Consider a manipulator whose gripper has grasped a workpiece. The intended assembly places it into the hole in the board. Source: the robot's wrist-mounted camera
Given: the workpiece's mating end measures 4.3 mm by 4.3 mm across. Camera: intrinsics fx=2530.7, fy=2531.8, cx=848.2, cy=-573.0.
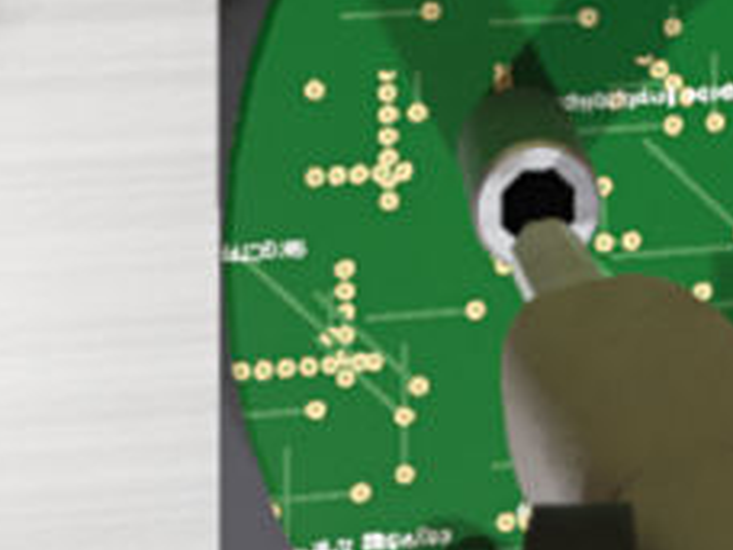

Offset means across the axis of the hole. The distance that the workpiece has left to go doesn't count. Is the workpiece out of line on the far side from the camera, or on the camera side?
On the far side from the camera, 1.6 mm.
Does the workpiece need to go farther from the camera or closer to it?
Closer to the camera, by 1.6 mm.
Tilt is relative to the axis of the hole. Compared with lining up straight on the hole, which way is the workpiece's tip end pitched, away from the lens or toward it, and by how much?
Toward the lens, 5°
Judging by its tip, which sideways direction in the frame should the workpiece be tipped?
Right
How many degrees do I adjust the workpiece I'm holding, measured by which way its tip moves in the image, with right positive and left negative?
4°
